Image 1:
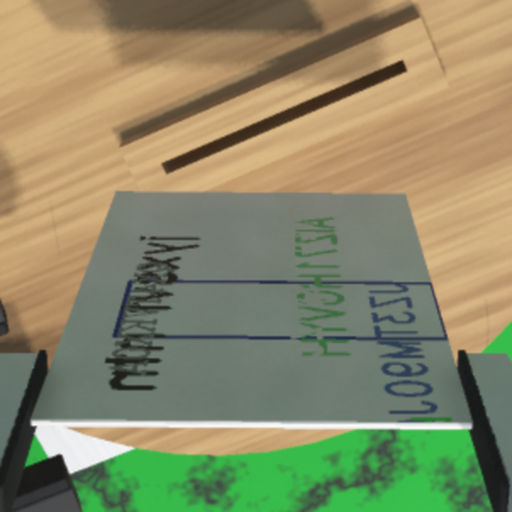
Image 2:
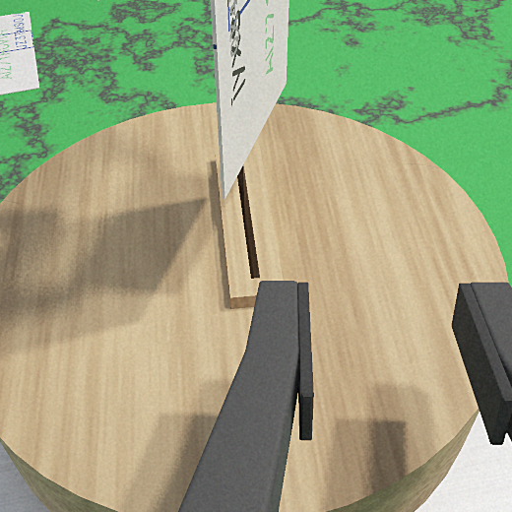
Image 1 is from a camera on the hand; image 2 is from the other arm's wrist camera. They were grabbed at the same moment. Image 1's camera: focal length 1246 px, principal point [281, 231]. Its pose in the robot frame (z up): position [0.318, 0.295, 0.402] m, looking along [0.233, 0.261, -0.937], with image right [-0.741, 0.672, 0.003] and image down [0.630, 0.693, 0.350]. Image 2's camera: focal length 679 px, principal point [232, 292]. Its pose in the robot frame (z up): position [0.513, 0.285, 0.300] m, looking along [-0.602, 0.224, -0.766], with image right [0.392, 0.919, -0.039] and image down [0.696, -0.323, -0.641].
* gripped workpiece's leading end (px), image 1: [260, 194]
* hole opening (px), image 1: [282, 117]
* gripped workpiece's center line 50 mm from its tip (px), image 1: [256, 304]
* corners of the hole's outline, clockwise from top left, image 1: [160, 163], [402, 59], [407, 71], [166, 174]
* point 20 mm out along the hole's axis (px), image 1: [283, 144]
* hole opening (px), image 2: [246, 213]
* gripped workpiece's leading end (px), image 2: [256, 136]
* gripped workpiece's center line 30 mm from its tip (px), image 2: [256, 37]
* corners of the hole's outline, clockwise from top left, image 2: [234, 159], [242, 158], [260, 277], [250, 278]
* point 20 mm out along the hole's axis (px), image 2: [245, 165]
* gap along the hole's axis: 35.0 mm
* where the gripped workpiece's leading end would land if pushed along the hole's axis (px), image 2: [257, 225]
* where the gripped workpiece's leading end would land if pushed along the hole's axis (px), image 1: [262, 141]

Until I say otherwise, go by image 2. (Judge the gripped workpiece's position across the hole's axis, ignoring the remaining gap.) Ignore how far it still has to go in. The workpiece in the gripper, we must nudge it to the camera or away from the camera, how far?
Away from the camera, 5.7 mm.

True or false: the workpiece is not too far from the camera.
True

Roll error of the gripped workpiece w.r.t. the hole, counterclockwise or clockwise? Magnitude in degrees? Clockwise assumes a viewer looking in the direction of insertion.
clockwise, 24°

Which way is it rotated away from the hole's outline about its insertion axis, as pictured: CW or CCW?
CW
